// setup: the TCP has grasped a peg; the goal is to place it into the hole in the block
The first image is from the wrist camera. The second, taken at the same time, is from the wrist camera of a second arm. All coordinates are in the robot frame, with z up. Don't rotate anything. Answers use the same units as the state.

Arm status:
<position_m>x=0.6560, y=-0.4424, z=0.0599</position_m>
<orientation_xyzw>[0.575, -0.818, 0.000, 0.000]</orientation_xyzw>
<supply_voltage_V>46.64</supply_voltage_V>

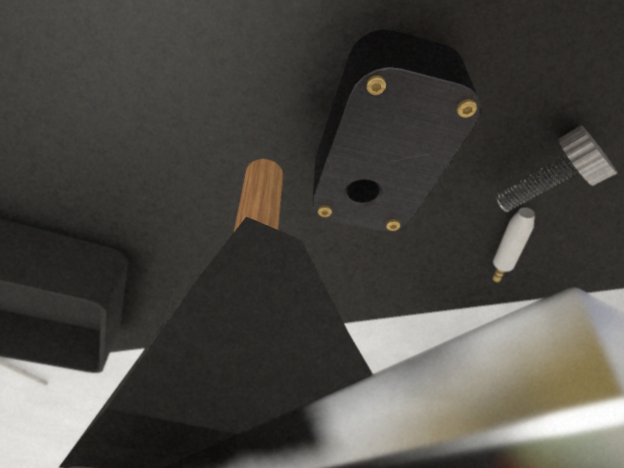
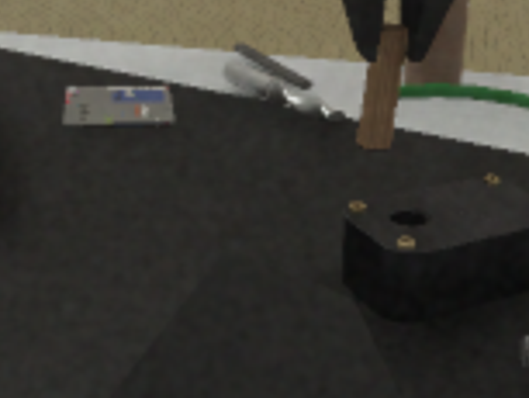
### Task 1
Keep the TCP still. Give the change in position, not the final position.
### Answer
x=0.0000, y=0.0000, z=0.0000
